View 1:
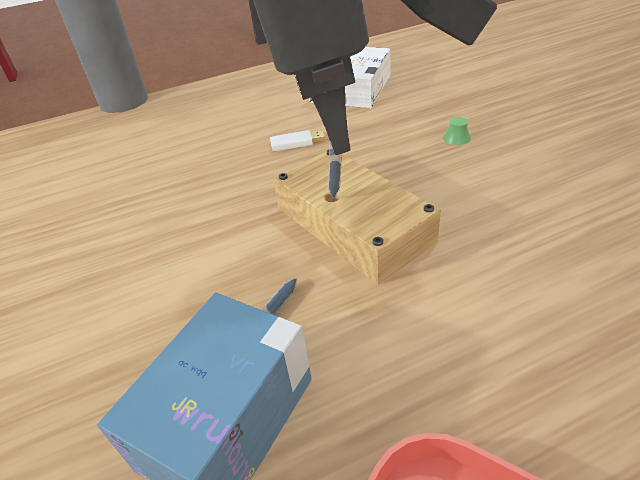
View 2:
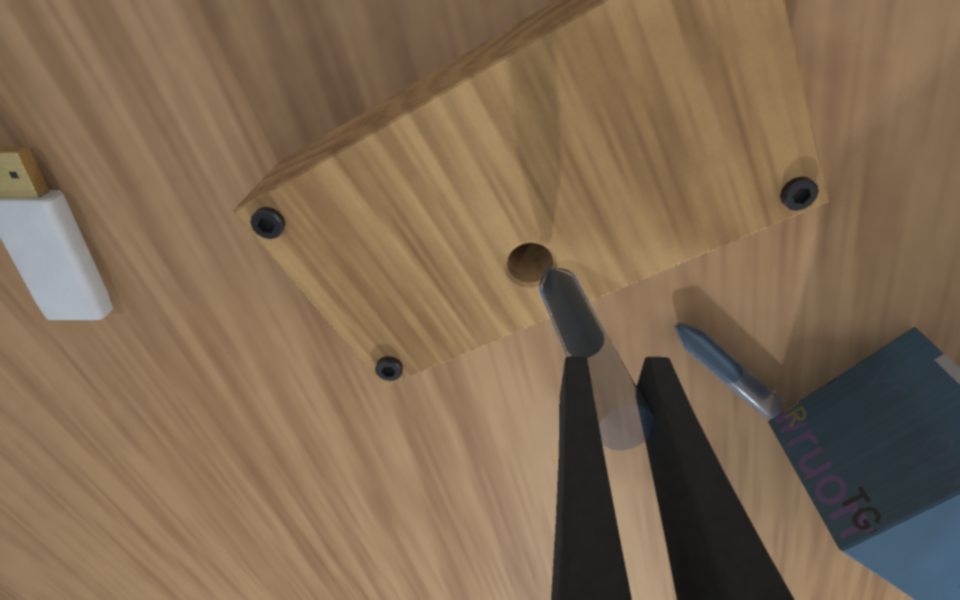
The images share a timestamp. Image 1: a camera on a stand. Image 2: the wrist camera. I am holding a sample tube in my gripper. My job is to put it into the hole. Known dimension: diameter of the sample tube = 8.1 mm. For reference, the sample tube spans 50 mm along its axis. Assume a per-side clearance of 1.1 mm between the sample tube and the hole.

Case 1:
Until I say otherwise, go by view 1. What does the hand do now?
Swing the sample tube's rear end 6° left and 6° farther from the camera, pivoting on its tip. Shift the sample tube 0.9 mm left and 4.2 mm farther from the camera. Then slide it straight in.
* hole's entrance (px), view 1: (332, 196)
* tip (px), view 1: (333, 197)
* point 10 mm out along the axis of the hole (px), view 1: (331, 185)
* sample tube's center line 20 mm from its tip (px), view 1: (334, 174)
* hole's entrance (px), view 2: (530, 264)
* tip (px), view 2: (550, 270)
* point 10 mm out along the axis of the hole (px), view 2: (533, 289)
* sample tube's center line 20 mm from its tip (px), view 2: (573, 317)
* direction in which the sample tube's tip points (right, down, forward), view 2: [-0.11, -0.46, 0.88]
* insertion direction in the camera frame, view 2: [0.01, -0.54, 0.84]
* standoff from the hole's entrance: 2.8 mm
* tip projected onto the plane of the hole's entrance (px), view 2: (549, 263)
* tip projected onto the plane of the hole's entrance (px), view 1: (333, 200)
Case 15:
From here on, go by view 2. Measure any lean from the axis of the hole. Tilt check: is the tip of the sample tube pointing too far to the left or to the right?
left
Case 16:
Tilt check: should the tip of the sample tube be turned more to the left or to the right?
right
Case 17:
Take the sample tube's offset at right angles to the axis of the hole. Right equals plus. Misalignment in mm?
4.2 mm
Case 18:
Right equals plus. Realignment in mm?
-4.2 mm
